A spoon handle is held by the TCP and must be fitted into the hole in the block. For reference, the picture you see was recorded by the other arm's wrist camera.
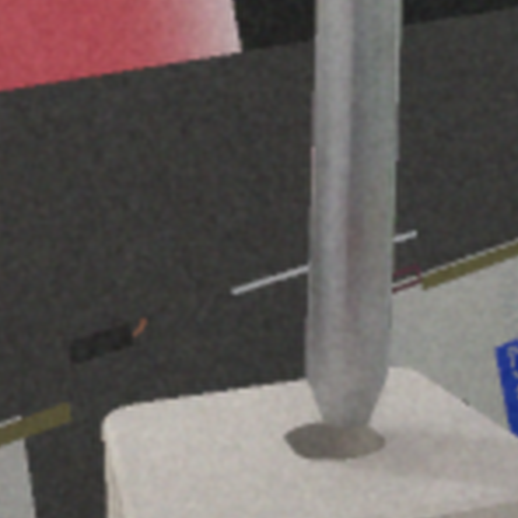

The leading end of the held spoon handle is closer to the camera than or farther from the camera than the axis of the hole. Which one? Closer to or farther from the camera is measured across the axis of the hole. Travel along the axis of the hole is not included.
Closer
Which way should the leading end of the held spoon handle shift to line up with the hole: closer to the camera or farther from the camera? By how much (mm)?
Farther, 1.8 mm
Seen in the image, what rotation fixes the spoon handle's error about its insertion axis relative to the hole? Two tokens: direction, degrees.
anticlockwise 21
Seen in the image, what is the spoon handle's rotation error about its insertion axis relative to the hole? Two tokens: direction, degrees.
clockwise 21
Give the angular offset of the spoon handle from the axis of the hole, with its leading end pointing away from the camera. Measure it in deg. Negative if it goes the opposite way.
7
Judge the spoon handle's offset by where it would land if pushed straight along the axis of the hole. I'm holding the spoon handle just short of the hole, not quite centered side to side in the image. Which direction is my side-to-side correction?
Leftward.
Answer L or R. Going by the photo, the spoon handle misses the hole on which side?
R
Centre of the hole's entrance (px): (334, 439)
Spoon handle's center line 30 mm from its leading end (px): (357, 63)
